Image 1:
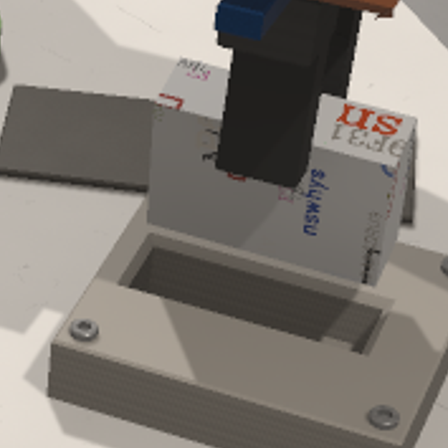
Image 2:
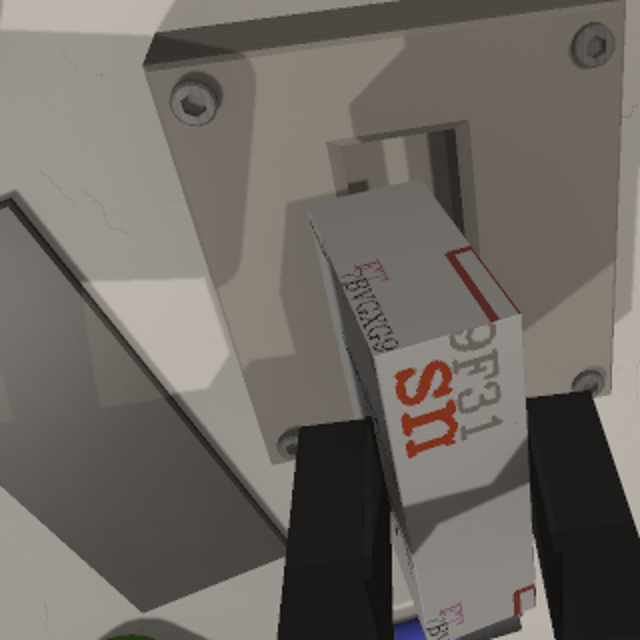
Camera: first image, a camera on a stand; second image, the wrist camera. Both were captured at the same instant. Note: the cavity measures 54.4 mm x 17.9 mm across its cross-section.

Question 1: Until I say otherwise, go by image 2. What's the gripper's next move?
Tilt the held workpiece's rear end 9° left, pivoting on its leading end. Shift the held workpiece 6.8 mm right. Then push it straight in.
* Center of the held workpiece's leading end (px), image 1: (271,231)
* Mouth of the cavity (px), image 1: (255,292)
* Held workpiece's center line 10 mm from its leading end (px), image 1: (274,199)
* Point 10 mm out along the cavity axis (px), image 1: (260,256)
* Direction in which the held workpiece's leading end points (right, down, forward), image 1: [0.07, 0.67, 0.74]
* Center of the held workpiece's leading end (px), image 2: (390,339)
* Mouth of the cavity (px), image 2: (420,288)
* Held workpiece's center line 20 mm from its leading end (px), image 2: (428,419)
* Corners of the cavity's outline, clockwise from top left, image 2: (341,151), (457,133), (481,394), (390,413)
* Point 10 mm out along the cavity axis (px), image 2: (429,322)
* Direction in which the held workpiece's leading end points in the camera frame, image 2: [-0.36, -0.52, 0.78]
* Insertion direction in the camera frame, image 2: [-0.22, -0.56, 0.80]
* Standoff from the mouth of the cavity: 12.5 mm
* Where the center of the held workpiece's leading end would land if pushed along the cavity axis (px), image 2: (381,296)
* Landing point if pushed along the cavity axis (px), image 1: (264,275)
